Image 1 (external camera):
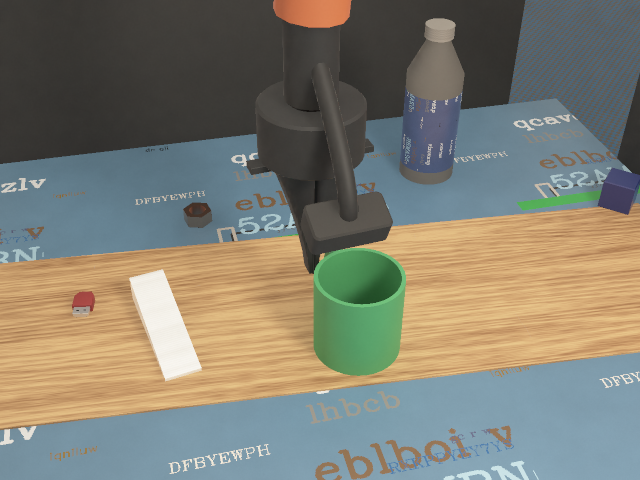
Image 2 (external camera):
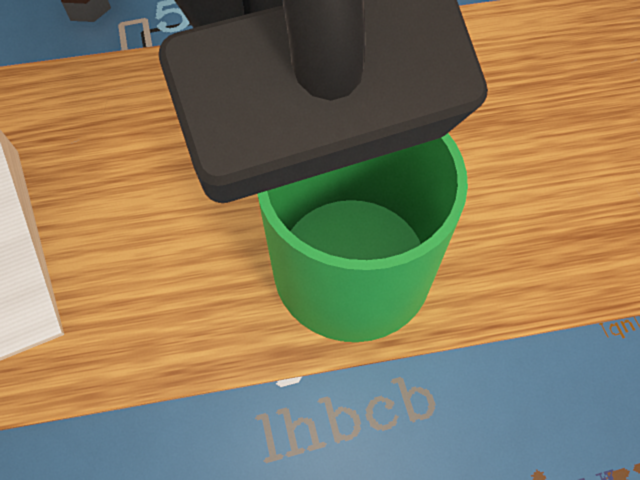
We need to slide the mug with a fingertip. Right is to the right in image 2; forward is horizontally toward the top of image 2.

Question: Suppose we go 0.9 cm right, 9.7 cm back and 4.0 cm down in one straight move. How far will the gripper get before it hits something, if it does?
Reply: About 1.2 cm
